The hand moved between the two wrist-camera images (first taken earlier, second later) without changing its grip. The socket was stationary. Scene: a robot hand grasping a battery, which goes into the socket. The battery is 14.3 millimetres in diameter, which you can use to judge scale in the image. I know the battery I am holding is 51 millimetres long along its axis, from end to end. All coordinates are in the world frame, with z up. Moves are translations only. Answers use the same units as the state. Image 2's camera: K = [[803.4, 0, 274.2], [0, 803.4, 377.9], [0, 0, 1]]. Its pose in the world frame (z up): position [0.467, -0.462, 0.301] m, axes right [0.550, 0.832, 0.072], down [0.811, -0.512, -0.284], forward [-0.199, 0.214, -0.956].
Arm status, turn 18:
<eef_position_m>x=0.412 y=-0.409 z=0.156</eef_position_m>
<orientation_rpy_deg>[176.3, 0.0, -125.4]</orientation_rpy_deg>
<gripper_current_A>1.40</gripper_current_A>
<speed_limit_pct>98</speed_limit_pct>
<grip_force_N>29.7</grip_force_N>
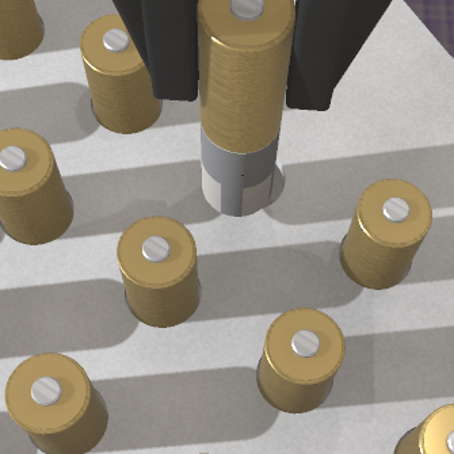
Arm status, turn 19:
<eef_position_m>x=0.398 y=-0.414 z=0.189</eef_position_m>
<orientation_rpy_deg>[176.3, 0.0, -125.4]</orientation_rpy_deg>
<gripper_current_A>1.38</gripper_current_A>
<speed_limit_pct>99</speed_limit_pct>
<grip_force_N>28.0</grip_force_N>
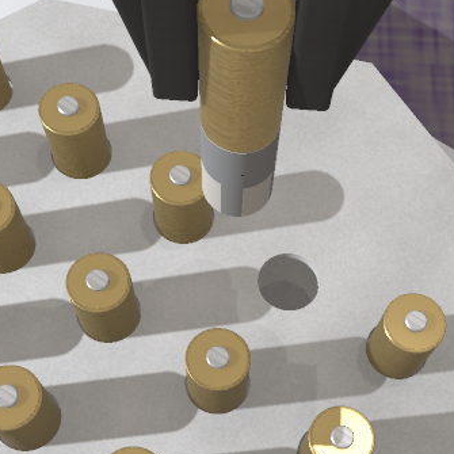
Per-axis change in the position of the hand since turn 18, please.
x=-0.014 y=-0.005 z=0.033

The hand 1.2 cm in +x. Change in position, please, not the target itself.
x=0.012 y=0.000 z=0.000

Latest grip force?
28.0 N
